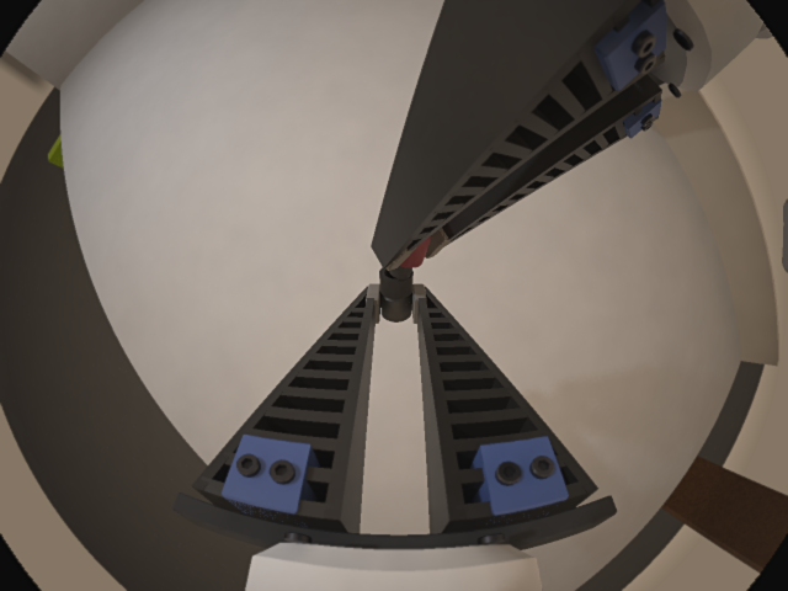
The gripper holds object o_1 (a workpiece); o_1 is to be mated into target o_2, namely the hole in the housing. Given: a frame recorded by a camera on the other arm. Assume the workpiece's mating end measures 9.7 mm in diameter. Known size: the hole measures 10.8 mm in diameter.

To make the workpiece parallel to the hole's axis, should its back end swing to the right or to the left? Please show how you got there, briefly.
Tip at [399, 272]
10 mm back along its center line: [405, 254]
If it were straight, that would be at [399, 253]
The difference has a component of 5.2 px to the right
At about 2.32 px/mm, that's 5.2 / 2.32 = 2.2 mm
Its back end leans asin(2.2 / 10) = 13° that way, so its tip points to the left
So: left
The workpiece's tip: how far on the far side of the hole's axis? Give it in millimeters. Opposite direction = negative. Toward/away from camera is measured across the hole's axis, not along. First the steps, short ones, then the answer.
Tip at [399, 272], hole at [396, 272]
Gap along the axis ≈ 3.2 mm
Pushed straight in, it lands at [399, 278]
Its miss has a component of 6.6 px nearer to the camera
Scale that way ≈ 1.19 px/mm
Offset = 6.6 / 1.19 = 5.5 mm
So: -5.5
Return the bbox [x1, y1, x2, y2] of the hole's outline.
[384, 266, 407, 278]
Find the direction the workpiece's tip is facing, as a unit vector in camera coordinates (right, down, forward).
[-0.22, 0.74, 0.63]
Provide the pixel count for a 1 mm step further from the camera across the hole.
1.2
